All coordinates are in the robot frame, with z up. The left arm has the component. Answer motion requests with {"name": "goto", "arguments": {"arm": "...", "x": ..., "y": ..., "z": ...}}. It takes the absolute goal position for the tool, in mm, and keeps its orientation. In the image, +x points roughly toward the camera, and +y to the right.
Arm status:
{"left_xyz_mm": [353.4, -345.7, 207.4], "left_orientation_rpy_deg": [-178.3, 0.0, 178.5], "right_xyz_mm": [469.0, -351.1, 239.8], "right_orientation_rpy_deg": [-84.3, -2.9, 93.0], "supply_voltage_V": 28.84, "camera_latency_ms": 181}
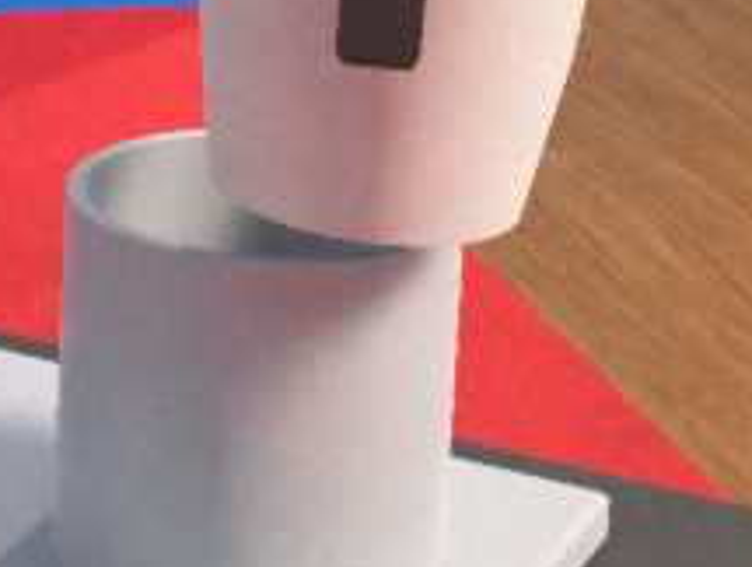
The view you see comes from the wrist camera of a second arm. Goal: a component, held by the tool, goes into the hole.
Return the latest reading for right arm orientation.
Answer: [-84.3, -2.9, 93.0]
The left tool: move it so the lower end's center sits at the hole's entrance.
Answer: {"name": "goto", "arguments": {"arm": "left", "x": 340.2, "y": -355.0, "z": 201.8}}
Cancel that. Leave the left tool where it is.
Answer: {"name": "goto", "arguments": {"arm": "left", "x": 353.4, "y": -345.7, "z": 207.4}}
